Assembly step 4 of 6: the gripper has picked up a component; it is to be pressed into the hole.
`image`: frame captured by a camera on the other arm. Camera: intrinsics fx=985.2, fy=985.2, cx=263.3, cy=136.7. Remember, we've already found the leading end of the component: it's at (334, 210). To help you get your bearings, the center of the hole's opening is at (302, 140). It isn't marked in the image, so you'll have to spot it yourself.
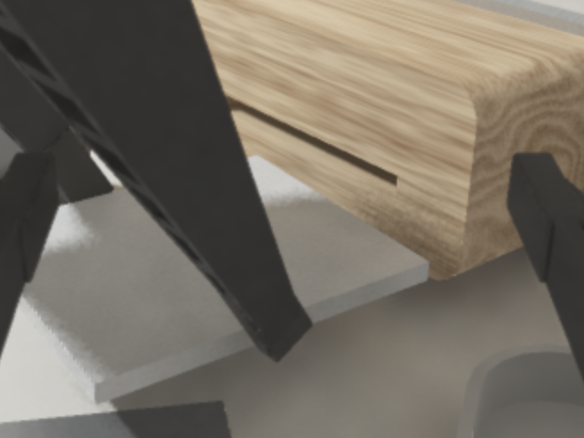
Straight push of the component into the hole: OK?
Not yet. Swing the component's back end 5° to the near side, pivoting on its leading end. Shift the component 18.1 mm toward the top of the picture and 12.7 mm to the far side. Then push it straight in.
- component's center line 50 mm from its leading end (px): (137, 271)
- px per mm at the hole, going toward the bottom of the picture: 4.1
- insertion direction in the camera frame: [0.78, -0.21, 0.58]
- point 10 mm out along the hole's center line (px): (270, 149)
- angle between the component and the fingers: 60°
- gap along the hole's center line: 7.2 mm
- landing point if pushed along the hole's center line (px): (357, 203)
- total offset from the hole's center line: 22.1 mm
